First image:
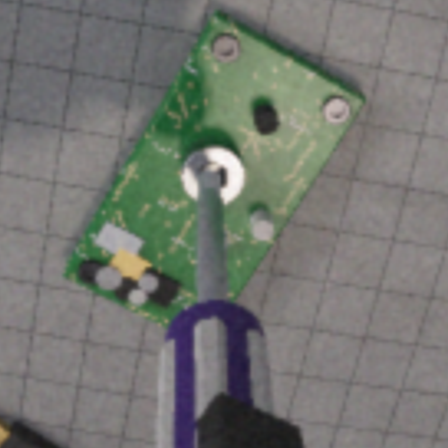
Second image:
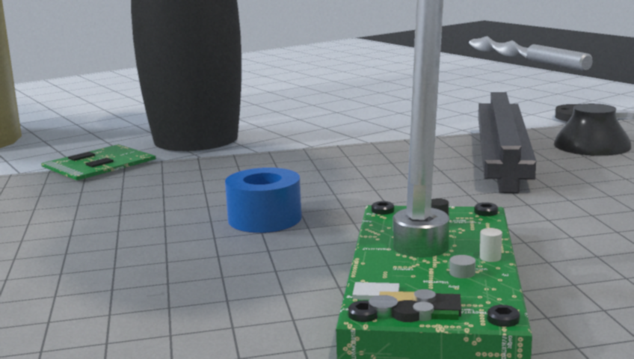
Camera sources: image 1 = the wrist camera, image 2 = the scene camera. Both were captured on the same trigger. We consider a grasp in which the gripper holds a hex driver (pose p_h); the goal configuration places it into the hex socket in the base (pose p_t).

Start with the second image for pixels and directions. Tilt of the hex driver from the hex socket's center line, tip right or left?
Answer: Left
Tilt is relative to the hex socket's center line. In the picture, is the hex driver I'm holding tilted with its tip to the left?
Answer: Yes
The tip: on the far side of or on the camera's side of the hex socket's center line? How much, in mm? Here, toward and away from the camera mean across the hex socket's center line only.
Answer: Camera's side, 0.9 mm
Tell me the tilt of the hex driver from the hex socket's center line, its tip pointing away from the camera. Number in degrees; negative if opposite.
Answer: 5
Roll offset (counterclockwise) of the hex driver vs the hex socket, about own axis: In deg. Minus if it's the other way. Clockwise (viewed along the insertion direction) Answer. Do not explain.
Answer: 0
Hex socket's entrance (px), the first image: (213, 177)
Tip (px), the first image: (208, 179)
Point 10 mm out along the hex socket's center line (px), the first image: (214, 193)
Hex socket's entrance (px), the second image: (421, 216)
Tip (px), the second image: (418, 216)
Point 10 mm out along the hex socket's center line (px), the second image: (421, 179)
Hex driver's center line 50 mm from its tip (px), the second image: (428, 23)
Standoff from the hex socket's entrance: 0.4 mm
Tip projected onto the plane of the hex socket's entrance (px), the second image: (418, 217)
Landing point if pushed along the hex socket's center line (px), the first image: (208, 179)
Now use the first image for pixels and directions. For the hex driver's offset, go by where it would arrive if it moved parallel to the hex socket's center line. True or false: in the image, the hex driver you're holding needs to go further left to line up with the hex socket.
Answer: False
